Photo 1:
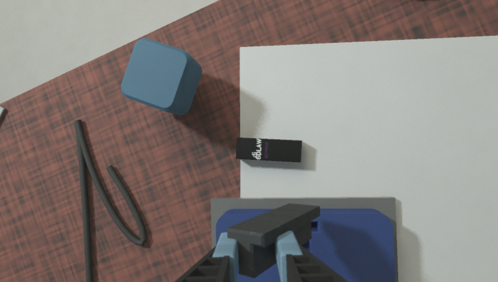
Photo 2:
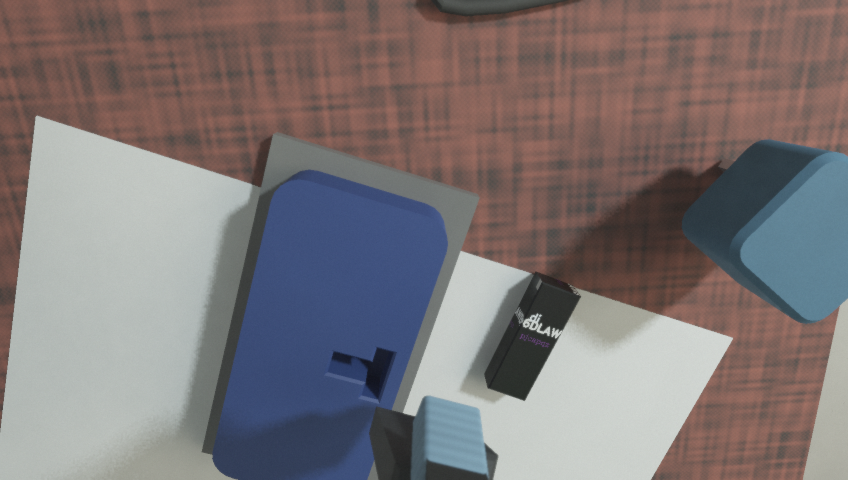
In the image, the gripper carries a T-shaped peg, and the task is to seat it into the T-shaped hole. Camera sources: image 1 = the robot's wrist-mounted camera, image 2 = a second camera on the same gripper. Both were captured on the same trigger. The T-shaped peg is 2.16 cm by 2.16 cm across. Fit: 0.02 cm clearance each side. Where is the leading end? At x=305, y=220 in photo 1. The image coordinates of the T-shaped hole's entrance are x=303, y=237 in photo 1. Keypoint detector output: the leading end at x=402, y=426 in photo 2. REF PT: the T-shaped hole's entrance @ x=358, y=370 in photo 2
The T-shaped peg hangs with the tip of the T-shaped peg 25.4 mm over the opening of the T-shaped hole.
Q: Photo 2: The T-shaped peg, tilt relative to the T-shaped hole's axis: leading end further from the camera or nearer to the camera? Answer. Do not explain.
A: Further

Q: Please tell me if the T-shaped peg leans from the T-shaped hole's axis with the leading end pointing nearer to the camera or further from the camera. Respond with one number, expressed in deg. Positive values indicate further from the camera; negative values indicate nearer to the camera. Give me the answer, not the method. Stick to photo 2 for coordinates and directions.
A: 27

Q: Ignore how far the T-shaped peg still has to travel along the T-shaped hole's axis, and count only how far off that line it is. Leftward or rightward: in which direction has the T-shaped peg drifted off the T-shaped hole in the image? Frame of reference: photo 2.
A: Rightward

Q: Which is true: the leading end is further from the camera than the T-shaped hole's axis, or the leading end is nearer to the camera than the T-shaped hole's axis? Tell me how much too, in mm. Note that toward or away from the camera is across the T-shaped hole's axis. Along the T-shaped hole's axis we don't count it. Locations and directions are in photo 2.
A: Further, 4.1 mm

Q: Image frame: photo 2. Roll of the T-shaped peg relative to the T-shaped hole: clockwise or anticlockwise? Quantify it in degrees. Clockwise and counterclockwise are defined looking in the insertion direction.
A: 0°

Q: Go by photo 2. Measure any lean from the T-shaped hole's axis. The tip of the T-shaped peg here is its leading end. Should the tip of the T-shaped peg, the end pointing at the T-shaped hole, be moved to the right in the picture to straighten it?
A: Yes
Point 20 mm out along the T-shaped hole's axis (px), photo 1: x=304, y=246
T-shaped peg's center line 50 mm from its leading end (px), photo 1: x=266, y=241
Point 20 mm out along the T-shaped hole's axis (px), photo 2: x=352, y=402
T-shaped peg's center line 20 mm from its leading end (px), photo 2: x=410, y=440
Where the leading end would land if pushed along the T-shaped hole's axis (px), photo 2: x=404, y=384
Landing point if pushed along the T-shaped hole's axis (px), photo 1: x=303, y=212

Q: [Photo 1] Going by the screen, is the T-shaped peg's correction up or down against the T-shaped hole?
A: The correction is down on the screen.
